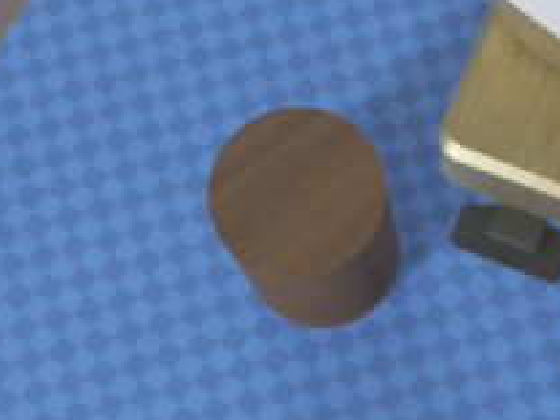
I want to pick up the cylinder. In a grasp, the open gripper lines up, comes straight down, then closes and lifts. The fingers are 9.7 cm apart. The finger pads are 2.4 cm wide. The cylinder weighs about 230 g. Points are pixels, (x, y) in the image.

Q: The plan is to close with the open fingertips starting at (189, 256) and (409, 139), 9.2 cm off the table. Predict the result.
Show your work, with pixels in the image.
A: Way in: clear.
The fingers overlap it by 0.9 cm from their tips.
Width at the pads: 6.8 cm
Once gripped, the pads press on it head-on.
Weight: about 230 g
Center of mass: (311, 225), 0.0 cm horizontally from the middle of where it's gripped
The pads can hold that.
Answer: It's held firmly, and lifts cleanly.
